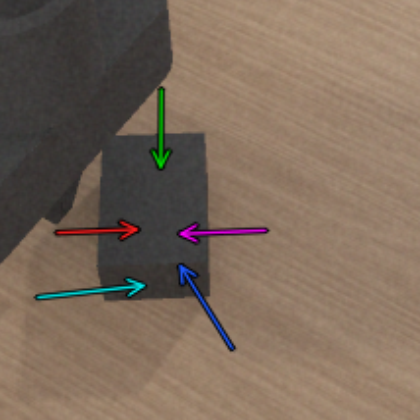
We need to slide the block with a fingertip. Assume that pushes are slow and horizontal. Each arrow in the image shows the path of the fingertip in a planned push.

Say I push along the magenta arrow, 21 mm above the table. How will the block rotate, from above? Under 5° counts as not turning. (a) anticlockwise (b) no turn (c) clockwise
c
